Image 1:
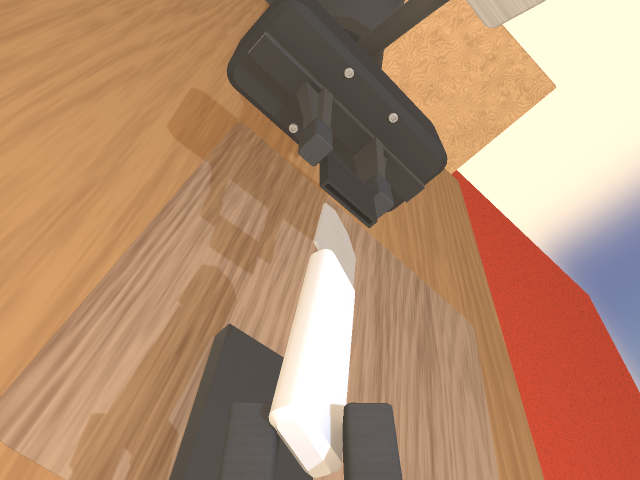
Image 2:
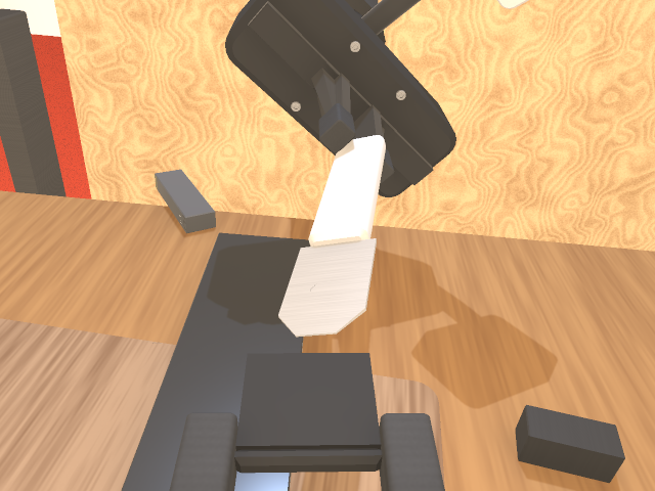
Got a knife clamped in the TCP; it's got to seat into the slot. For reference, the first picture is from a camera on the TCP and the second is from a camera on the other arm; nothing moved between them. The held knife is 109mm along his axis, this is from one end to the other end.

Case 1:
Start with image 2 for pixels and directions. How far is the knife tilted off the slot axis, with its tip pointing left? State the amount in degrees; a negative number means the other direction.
11
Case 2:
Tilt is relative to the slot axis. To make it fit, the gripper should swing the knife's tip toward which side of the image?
Right
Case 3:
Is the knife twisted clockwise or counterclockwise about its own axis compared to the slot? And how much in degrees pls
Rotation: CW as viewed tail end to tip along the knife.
clockwise, 18°
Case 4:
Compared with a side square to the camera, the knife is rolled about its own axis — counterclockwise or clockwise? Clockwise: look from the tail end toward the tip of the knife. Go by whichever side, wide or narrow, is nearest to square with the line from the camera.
clockwise
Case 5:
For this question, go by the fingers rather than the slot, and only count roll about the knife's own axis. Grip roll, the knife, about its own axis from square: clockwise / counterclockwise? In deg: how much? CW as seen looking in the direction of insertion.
counterclockwise, 28°
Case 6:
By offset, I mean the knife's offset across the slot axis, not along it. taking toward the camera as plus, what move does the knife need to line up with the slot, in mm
+3 mm
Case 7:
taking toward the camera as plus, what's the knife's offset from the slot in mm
-3 mm
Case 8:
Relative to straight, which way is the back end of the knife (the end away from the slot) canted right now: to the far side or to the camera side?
Camera side
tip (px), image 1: [341, 222]
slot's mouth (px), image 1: [349, 204]
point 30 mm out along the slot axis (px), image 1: [353, 249]
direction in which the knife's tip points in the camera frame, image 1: [0.10, -0.44, 0.89]
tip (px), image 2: [315, 334]
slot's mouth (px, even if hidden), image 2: [308, 360]
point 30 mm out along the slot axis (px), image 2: [308, 280]
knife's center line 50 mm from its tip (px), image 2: [342, 224]
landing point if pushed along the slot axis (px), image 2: [316, 369]
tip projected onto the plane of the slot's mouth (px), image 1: [340, 206]
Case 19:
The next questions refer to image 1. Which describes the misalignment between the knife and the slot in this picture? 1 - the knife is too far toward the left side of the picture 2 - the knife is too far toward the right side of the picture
1
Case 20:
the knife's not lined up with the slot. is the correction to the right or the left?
to the right
